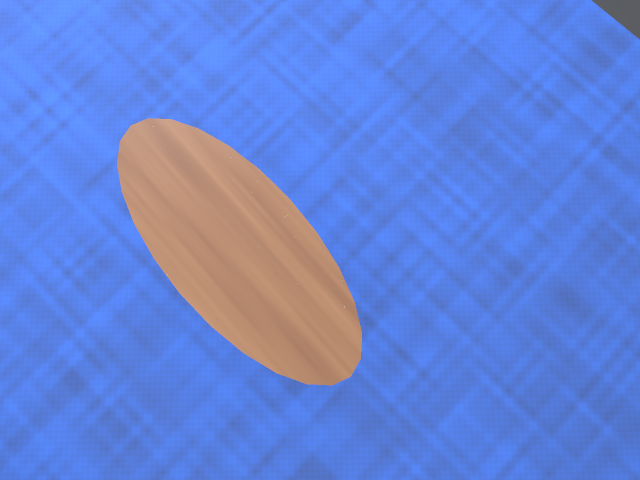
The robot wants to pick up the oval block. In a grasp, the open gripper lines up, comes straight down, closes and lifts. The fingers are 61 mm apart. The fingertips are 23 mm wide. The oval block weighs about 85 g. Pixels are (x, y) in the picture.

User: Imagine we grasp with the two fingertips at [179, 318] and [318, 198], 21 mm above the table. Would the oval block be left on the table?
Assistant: No
